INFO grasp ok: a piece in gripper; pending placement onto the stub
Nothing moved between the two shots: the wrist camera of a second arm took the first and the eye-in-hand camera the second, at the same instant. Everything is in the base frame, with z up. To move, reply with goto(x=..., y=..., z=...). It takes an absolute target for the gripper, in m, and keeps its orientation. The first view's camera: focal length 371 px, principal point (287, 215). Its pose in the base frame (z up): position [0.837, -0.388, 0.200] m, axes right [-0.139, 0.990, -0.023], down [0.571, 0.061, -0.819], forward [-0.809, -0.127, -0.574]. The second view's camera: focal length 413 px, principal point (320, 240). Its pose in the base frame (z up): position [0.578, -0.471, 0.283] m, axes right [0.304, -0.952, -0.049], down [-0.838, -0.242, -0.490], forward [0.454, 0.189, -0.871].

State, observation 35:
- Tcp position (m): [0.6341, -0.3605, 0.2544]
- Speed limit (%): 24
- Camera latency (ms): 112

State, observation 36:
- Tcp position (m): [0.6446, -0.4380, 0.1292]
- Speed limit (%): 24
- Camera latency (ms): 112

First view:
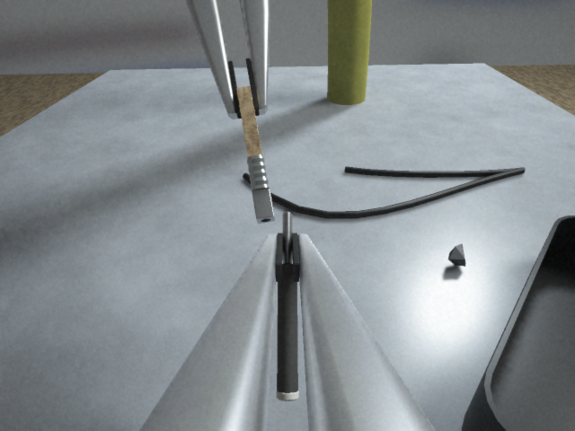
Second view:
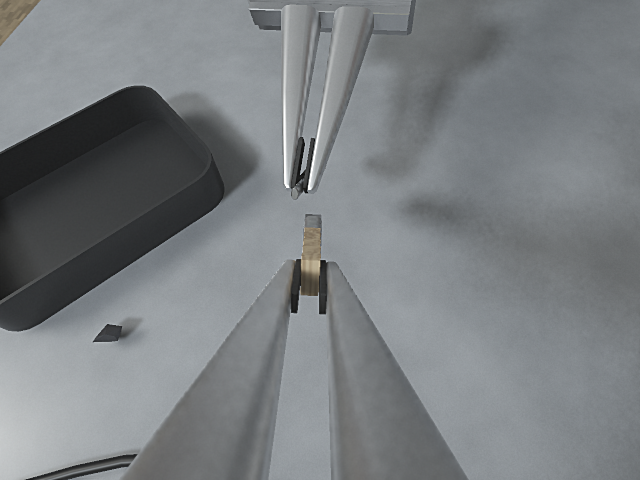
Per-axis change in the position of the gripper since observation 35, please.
[0.0105, -0.0775, -0.1252]
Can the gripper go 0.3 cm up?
goto(x=0.6446, y=-0.4380, z=0.1322)
